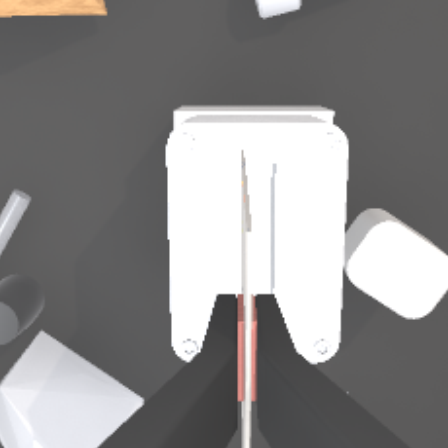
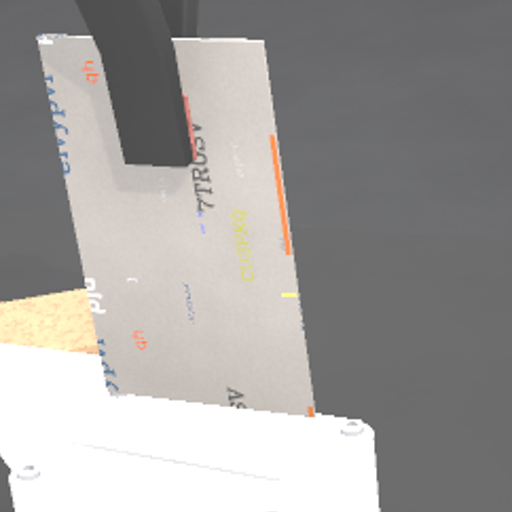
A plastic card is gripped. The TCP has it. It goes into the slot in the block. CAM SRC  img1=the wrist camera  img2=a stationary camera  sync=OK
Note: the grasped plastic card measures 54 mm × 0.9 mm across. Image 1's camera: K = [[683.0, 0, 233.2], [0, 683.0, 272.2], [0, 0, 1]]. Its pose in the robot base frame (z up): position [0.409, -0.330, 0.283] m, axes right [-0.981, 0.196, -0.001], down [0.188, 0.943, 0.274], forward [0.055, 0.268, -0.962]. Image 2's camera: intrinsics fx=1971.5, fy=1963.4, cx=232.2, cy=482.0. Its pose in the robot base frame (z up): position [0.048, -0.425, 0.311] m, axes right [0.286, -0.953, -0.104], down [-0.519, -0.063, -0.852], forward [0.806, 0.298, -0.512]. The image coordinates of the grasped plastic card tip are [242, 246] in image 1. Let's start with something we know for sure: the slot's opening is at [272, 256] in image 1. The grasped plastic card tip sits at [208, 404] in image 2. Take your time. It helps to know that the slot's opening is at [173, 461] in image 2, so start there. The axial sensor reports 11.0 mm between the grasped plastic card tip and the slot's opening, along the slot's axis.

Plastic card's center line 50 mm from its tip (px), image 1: [244, 312]
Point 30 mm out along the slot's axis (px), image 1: [278, 285]
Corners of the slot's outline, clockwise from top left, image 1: [271, 167], [276, 167], [273, 339], [268, 339]
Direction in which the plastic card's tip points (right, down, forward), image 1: [0.00, -0.31, 0.95]
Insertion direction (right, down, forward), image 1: [0.00, -0.27, 0.96]
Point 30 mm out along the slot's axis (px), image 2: [156, 344]
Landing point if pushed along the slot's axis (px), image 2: [213, 445]
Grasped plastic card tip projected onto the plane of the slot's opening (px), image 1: [241, 237]
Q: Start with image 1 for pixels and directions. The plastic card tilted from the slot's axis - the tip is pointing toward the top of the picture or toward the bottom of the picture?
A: Up
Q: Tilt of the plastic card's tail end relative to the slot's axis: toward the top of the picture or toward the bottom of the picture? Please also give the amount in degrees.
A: Down, 2 deg
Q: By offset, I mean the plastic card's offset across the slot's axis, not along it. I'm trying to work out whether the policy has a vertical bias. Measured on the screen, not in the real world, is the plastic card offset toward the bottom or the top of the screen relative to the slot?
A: Top
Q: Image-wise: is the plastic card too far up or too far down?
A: Too far up
